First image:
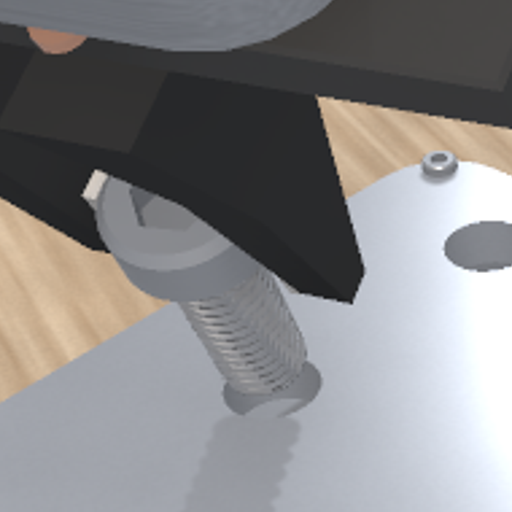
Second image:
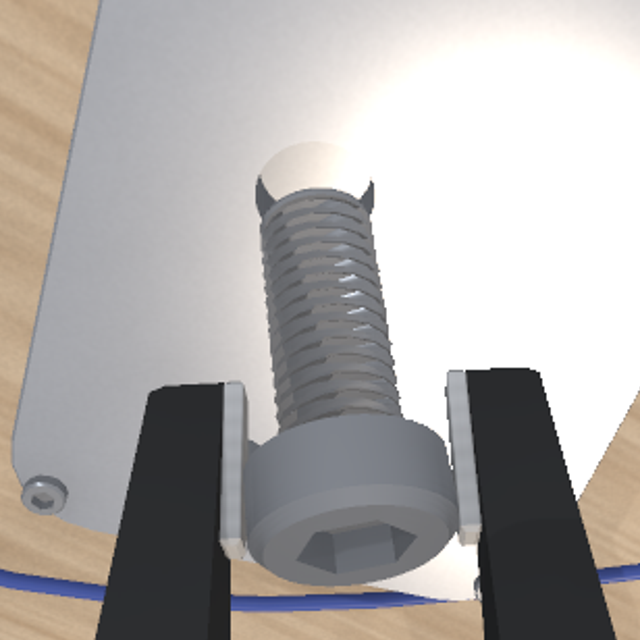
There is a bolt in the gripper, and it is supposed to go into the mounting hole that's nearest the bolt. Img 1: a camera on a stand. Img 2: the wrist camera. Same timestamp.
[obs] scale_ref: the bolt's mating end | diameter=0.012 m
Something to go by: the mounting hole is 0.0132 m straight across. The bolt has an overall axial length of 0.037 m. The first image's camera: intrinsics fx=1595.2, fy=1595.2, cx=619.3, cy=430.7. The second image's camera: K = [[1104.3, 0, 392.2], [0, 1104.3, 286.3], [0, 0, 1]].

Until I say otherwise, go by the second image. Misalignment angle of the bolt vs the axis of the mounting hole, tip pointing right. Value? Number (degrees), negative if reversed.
-7
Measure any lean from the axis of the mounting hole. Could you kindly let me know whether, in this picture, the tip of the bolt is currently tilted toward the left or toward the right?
The tip is tilted toward the left.
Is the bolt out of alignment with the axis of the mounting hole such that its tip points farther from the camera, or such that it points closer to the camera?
closer
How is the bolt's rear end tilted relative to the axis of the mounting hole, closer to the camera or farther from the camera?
farther
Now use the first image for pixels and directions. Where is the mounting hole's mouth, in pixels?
(272, 386)
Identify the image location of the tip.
(264, 359)
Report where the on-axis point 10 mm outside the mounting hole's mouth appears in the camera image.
(259, 327)
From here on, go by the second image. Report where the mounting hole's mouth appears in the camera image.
(315, 196)
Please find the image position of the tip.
(315, 222)
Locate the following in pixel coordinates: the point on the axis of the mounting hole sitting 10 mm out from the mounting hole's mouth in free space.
(314, 241)
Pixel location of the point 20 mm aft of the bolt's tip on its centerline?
(335, 380)
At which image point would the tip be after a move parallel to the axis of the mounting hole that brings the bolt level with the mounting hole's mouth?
(315, 200)
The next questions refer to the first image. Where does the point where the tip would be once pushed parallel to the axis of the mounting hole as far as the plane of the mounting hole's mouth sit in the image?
(270, 388)
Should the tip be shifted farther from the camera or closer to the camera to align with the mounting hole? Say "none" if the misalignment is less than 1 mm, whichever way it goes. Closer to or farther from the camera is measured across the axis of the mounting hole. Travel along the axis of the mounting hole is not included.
none
